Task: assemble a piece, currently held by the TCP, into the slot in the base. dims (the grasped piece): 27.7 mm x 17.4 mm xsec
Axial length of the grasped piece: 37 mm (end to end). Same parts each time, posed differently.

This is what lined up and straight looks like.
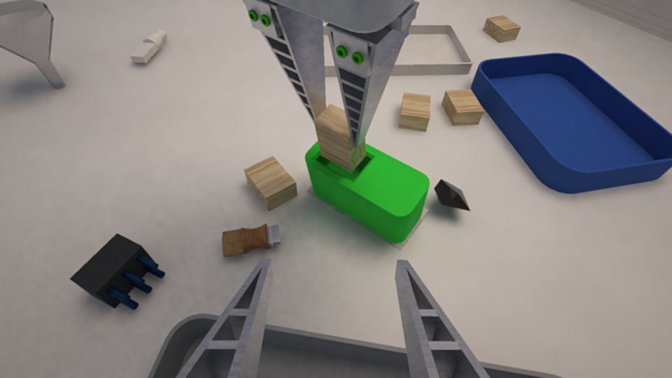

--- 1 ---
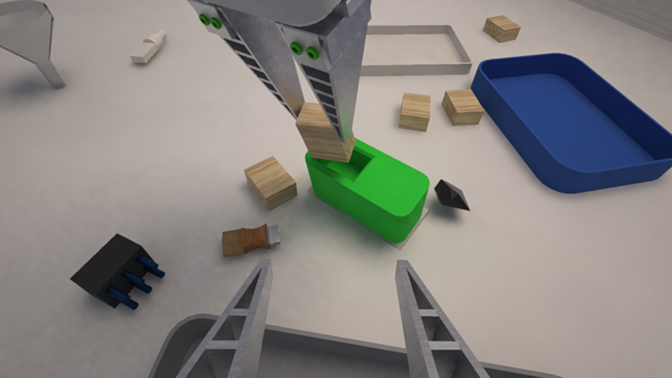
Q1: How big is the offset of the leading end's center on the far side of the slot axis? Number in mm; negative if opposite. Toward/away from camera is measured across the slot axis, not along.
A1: -0.8

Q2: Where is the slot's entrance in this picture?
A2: [343, 157]

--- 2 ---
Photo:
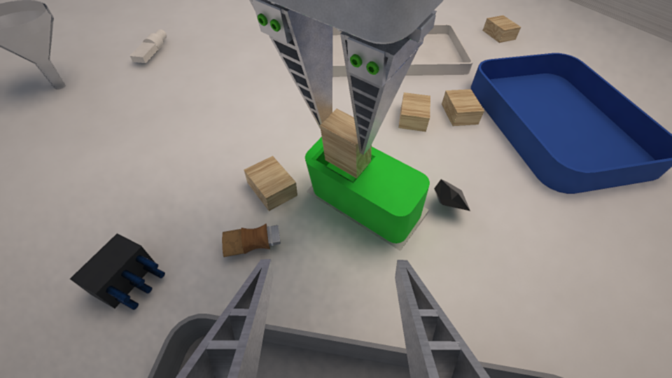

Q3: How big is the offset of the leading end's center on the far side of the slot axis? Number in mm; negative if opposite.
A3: -5.7

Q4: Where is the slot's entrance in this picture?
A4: [343, 157]

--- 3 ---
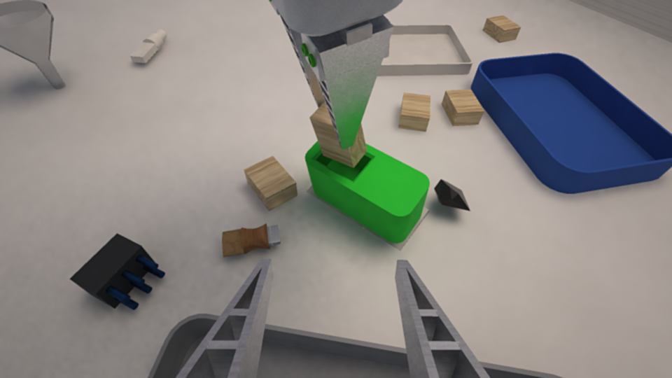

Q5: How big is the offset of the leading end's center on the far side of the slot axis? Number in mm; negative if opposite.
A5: 1.8

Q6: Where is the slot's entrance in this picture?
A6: [343, 157]

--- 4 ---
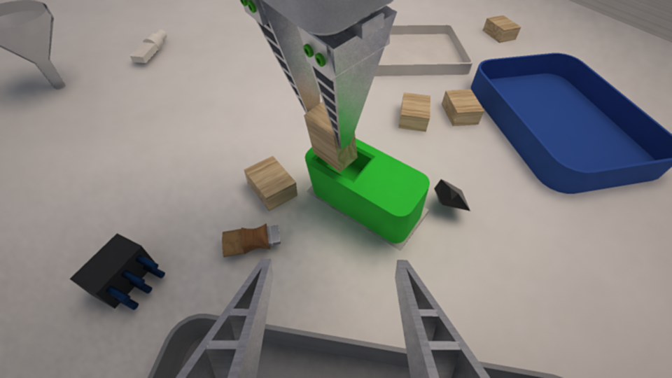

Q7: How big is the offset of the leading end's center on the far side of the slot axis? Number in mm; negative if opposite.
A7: -1.0

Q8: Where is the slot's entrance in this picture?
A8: [343, 157]

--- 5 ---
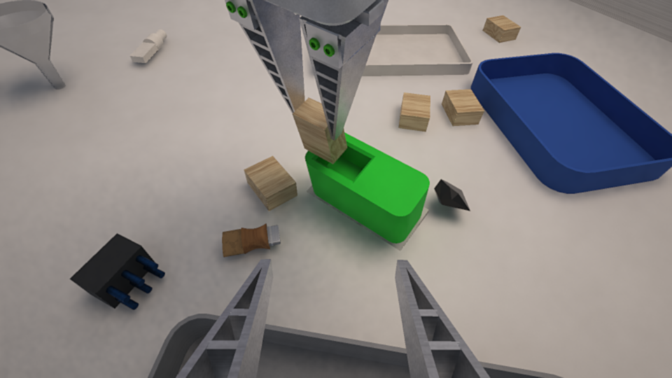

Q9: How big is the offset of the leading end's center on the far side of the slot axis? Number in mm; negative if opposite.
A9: 10.4

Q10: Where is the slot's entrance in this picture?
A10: [343, 157]

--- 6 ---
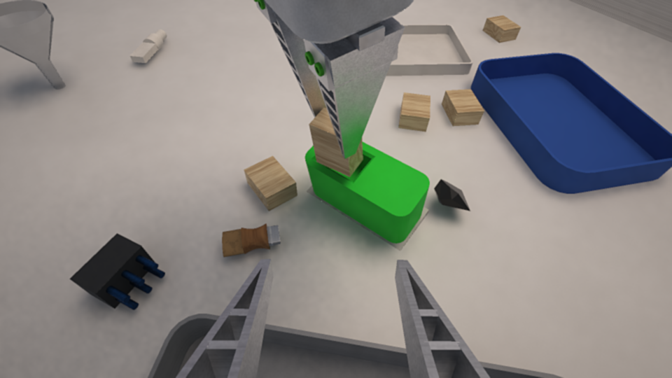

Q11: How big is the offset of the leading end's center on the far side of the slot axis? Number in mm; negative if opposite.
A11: -7.2

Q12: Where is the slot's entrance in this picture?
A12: [343, 157]

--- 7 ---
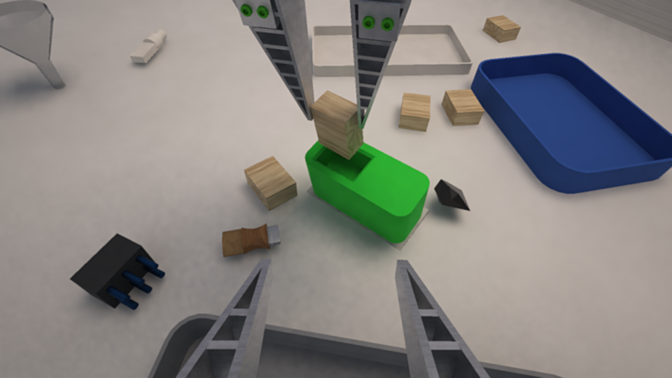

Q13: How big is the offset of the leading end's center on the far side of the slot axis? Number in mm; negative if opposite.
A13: 7.9

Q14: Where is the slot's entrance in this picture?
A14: [343, 157]
